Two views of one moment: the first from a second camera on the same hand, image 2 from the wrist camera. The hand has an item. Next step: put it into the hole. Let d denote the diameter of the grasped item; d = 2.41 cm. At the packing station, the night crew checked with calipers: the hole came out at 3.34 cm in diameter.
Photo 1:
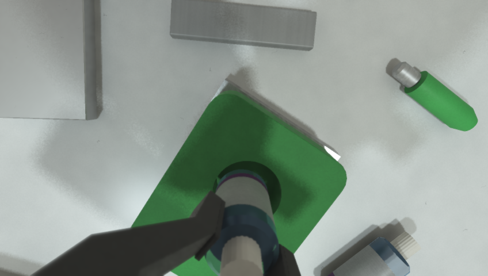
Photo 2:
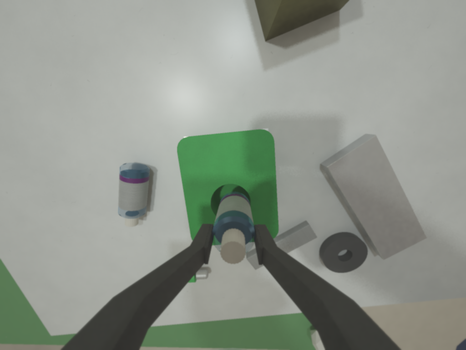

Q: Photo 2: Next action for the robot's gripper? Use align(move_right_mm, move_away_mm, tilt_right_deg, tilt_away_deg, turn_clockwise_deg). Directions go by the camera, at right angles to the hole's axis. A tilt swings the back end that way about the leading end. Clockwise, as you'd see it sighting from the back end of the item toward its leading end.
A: align(-3.4, -0.1, 1, 0, 0)
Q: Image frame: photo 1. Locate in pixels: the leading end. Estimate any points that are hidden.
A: [241, 192]
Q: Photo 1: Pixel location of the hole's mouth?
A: [246, 194]
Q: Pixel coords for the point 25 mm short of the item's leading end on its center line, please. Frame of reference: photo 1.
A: [241, 217]
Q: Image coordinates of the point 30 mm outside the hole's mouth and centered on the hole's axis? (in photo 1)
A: [247, 224]
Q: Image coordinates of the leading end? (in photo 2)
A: [234, 205]
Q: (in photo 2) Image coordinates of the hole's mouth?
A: [230, 203]
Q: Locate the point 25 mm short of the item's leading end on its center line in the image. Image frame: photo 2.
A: [234, 218]
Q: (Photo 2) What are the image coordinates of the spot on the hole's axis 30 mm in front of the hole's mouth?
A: [229, 219]
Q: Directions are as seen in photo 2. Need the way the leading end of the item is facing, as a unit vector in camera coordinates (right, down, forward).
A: [0.02, -0.20, 0.98]
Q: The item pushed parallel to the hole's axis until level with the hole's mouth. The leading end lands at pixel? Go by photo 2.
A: [234, 203]
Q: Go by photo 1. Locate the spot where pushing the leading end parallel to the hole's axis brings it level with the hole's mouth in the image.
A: [241, 189]
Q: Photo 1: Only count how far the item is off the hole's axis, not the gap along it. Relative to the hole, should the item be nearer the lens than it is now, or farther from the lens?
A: Farther
